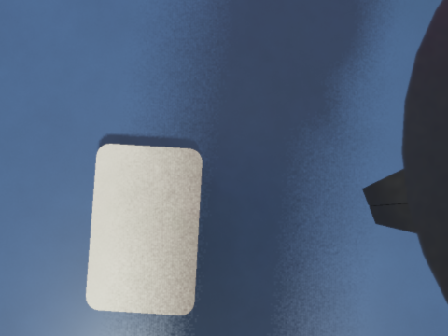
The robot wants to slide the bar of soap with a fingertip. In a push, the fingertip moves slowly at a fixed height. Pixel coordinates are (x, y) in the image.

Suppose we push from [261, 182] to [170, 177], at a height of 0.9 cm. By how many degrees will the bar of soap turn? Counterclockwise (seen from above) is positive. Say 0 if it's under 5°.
18
